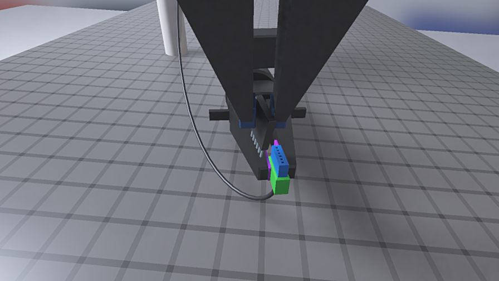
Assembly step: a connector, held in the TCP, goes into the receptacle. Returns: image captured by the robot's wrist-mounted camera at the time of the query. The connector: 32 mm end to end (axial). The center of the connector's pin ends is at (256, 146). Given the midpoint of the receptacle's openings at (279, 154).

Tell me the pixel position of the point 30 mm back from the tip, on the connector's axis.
(264, 110)
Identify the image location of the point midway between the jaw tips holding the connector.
(262, 120)
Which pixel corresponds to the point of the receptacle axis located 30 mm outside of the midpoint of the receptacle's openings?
(284, 113)
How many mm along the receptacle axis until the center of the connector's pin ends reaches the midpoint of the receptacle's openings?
7.5 mm
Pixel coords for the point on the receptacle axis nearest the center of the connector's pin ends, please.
(280, 144)
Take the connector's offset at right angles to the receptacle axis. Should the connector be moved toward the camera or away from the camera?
away from the camera
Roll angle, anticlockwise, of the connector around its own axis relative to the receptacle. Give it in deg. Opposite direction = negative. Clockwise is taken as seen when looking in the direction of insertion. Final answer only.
14
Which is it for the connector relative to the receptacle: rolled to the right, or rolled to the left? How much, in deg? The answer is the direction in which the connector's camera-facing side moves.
Right, 14°
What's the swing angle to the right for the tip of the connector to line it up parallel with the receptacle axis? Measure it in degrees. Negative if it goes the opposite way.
8
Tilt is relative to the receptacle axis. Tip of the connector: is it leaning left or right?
Left.
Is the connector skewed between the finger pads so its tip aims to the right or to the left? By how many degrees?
Left, 8°
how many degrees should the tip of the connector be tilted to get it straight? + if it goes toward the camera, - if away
+17°
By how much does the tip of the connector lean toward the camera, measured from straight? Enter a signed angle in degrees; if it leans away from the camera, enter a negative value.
-17°
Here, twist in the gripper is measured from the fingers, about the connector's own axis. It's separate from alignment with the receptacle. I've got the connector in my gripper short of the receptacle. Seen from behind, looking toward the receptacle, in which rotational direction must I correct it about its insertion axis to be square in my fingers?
Clockwise
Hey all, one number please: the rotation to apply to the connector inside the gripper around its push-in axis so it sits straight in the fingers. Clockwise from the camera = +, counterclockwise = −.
19°
